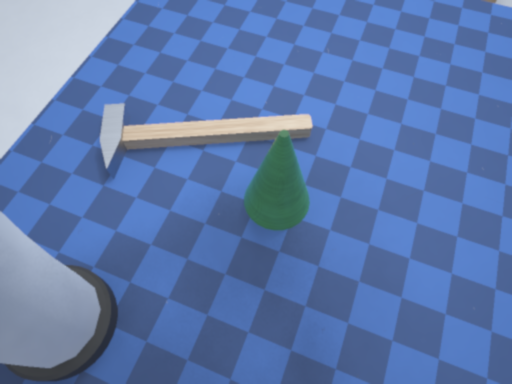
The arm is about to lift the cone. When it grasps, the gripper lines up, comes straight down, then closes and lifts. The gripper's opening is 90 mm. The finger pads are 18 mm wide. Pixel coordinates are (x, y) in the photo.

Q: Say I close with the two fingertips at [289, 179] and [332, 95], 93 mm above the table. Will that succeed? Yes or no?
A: No
